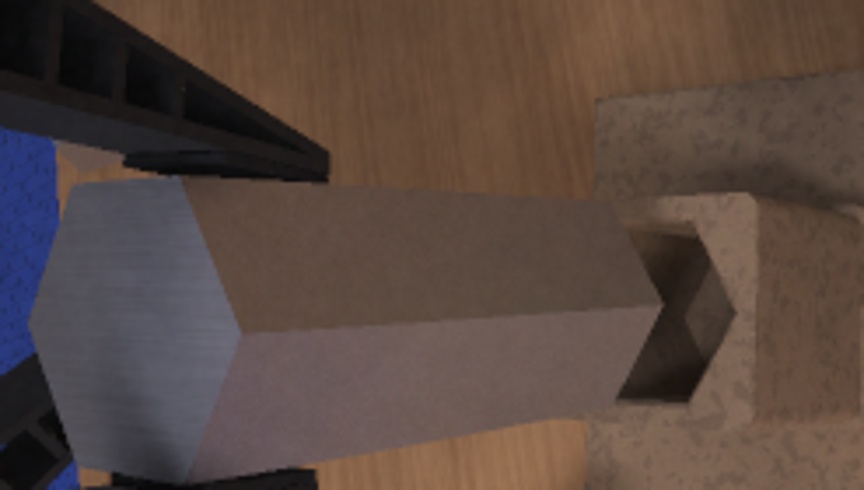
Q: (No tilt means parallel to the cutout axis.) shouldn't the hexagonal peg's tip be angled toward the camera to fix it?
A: yes

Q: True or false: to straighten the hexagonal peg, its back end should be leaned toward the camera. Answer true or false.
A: false

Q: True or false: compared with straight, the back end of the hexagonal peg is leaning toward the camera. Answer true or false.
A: true

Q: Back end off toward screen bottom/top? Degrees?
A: Toward screen bottom, 4°

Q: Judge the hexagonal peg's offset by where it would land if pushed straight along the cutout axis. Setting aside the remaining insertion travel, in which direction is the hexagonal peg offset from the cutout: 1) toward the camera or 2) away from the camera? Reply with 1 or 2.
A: 1

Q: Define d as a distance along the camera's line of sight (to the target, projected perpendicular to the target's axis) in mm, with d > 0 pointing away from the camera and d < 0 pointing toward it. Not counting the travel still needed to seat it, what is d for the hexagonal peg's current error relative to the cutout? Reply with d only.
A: -7.0
